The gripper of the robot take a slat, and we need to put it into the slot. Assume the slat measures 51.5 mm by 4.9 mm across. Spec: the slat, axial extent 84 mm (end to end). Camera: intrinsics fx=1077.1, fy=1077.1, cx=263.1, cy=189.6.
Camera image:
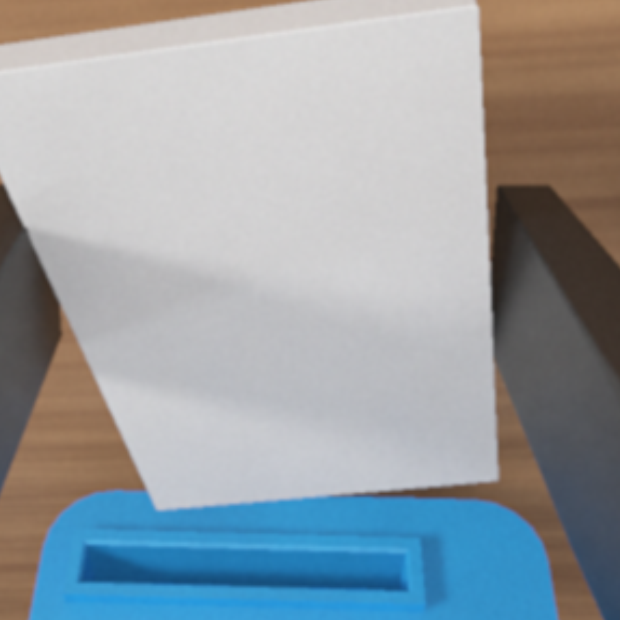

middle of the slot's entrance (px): [244, 565]
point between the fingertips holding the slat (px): [273, 263]

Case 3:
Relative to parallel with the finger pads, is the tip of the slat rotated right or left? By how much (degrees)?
10° right
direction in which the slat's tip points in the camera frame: [0.17, 0.71, 0.68]

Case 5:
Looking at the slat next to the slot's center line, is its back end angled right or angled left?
left

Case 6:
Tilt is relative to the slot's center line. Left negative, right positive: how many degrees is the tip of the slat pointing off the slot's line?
10°

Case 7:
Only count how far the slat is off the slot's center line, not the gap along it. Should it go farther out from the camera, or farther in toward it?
Farther in toward the camera, 3.2 mm.

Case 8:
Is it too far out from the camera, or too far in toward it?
Too far out from the camera, 3.2 mm.
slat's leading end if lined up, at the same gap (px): [242, 498]
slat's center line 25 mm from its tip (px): [299, 384]
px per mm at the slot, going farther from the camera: 5.8

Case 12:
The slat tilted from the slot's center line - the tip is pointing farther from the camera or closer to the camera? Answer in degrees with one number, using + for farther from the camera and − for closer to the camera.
0

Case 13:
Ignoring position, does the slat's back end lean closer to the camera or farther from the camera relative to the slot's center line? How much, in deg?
0°
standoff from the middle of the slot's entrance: 21.1 mm
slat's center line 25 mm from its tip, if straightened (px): [330, 384]

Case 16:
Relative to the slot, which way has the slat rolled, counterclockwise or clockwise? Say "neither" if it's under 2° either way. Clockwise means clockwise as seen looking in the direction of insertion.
neither
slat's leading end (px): [323, 481]
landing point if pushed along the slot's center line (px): [319, 549]
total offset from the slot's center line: 12.5 mm
